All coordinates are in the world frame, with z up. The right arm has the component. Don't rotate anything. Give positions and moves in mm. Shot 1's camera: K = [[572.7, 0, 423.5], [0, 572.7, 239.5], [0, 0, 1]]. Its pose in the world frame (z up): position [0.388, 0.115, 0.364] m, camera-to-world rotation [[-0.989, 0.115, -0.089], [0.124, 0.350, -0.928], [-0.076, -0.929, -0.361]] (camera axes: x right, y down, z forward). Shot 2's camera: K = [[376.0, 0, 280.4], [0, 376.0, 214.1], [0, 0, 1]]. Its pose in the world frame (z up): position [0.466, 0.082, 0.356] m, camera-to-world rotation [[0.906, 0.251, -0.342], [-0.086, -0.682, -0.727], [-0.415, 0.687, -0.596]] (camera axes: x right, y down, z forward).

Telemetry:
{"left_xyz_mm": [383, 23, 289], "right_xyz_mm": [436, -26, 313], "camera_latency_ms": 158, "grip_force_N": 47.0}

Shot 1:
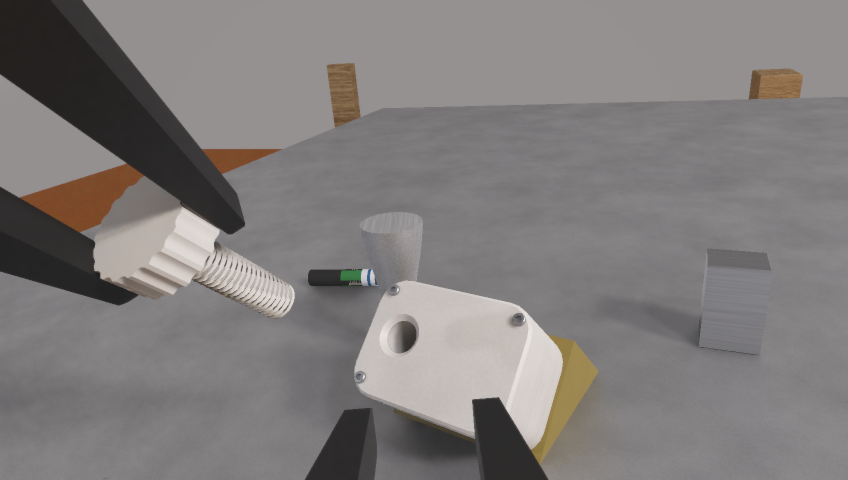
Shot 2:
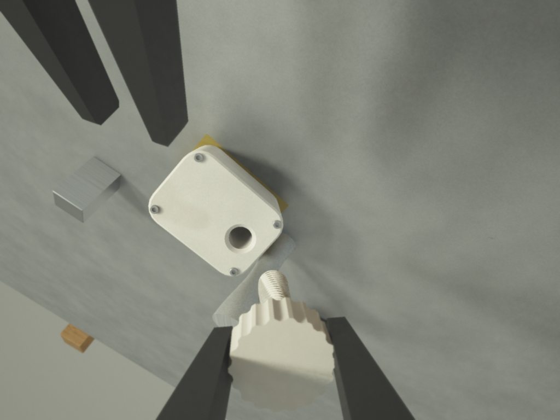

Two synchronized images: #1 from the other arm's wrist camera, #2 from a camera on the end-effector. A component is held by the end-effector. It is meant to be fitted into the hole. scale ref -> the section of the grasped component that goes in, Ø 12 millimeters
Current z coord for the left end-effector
289 mm
